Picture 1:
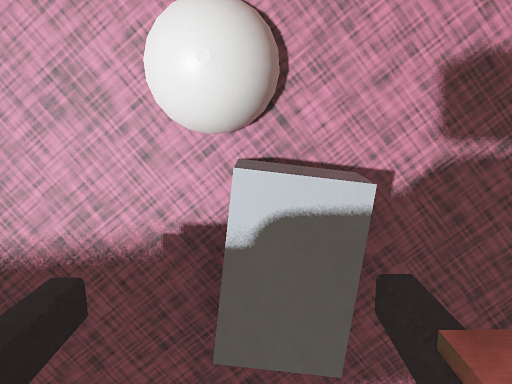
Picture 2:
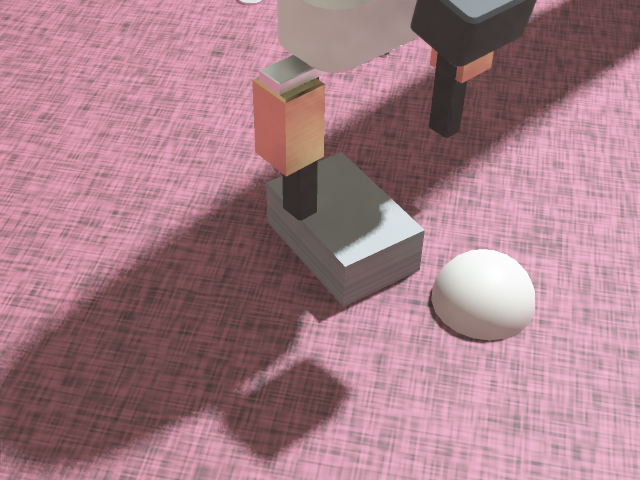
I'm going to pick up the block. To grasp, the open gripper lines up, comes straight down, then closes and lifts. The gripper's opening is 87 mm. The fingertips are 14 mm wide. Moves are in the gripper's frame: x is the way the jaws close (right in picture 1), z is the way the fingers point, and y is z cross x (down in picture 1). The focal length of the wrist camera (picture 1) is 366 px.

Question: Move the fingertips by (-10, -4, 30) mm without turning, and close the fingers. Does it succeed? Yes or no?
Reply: No

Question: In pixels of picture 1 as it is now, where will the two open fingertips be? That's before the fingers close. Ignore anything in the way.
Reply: (95, 251) and (323, 248)
